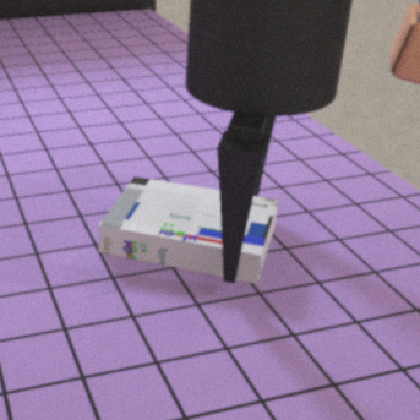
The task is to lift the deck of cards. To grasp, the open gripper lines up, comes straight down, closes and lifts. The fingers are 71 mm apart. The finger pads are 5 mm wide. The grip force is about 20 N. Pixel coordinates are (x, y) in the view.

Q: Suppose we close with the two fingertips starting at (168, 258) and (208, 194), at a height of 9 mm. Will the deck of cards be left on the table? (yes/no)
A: no
